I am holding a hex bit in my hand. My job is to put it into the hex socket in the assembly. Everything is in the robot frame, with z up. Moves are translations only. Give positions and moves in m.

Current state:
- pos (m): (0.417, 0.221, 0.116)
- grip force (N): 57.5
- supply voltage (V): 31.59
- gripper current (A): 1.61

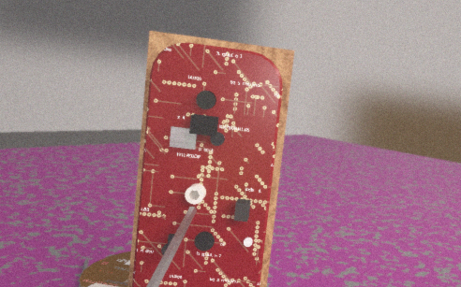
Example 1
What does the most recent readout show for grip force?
57.5 N
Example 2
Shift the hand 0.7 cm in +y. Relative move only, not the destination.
(0.000, 0.007, 0.000)
